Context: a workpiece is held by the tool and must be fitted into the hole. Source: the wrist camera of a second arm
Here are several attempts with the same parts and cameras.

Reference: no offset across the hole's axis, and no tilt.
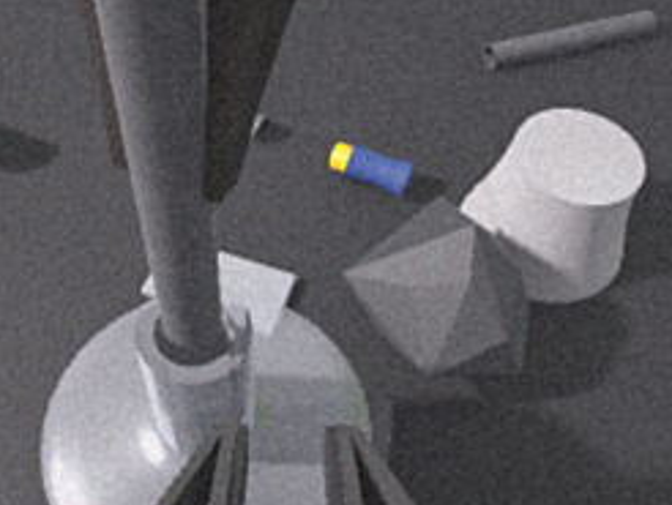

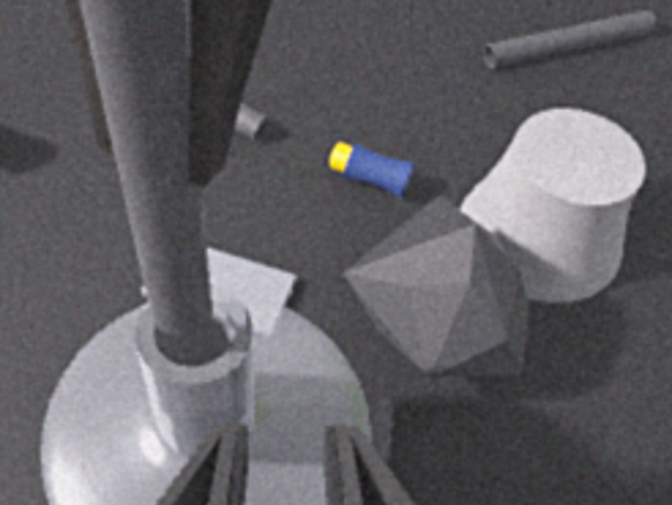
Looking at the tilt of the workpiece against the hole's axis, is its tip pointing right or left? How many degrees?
0 degrees
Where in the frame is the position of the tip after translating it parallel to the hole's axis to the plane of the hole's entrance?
x=184, y=326
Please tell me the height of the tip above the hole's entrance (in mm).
5.2 mm

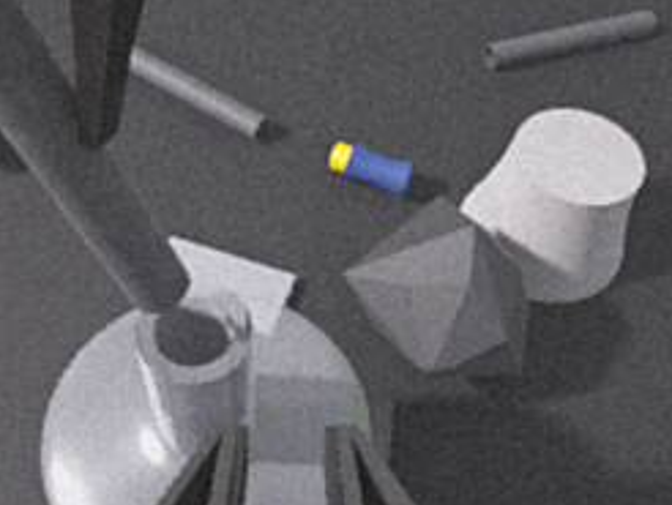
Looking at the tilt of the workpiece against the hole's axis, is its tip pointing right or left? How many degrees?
Right, 16 degrees
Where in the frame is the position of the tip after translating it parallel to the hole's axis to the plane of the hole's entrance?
x=166, y=317
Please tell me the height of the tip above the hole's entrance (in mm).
8.3 mm

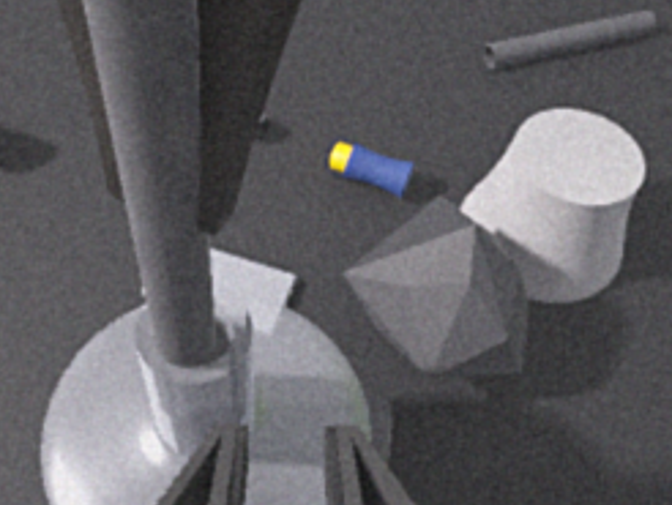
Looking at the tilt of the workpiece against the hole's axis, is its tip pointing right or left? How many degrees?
Left, 1 degree
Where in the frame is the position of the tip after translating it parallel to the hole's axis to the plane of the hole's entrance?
x=186, y=342
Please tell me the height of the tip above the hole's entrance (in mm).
0.8 mm
